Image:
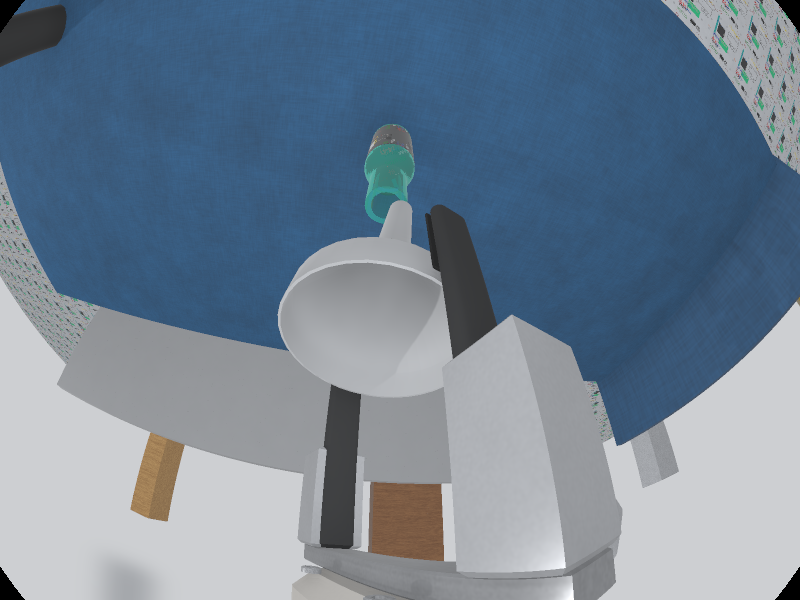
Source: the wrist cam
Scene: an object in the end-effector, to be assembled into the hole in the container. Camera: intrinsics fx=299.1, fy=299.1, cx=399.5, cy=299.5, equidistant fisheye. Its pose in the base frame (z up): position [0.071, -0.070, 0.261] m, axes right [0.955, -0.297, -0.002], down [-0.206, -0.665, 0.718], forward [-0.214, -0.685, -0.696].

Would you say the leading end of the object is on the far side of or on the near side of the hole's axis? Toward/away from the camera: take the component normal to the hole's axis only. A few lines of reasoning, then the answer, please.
Tip at (400, 210), hole at (386, 205)
Gap along the axis ≈ 1.5 mm
Pushed straight in, it lands at (400, 209)
Its miss has a component of 3.0 px to the far side
Scale that way ≈ 1.69 px/mm
Offset = 3.0 / 1.69 = 1.8 mm
Final answer: Far side
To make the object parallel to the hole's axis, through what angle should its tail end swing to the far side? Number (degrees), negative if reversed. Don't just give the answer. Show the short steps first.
Tip at (400, 210)
50 mm back along its center line: (390, 265)
If it were straight, that would be at (400, 274)
The difference has a component of 7.6 px to the near side
At about 2.02 px/mm, that's 7.6 / 2.02 = 3.8 mm
Its tail end leans asin(3.8 / 50) = 4° that way, so its tip points to the far side
Final answer: +4
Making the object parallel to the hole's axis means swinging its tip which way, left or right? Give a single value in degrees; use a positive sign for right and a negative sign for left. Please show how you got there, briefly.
Tip at (400, 210)
50 mm back along its center line: (390, 265)
If it were straight, that would be at (400, 274)
The difference has a component of 11.3 px left
At about 2.65 px/mm, that's 11.3 / 2.65 = 4.3 mm
Its tail end leans asin(4.3 / 50) = 5° that way, so its tip points right
Final answer: -5
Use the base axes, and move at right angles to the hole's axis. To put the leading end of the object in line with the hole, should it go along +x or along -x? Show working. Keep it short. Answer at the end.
Move right ≈ -7.6 mm, along [0.94, -0.34, 0.00]
Move to the far side ≈ -1.8 mm, along [-0.34, -0.94, 0.00]
x: -7.6 × 0.94 + -1.8 × -0.34 = -6.5 mm
Final answer: -x
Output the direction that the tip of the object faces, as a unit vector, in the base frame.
[0.05, -0.10, -0.99]
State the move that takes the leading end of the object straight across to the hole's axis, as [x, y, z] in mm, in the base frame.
[-6.5, 4.3, 0.0]
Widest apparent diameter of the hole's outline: 31 px
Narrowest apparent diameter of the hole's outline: 26 px
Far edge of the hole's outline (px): (385, 218)
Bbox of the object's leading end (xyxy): [389, 200, 412, 220]
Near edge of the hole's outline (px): (386, 192)
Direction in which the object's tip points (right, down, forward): [0.08, -0.66, 0.75]
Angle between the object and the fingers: 7°
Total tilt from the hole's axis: 7°
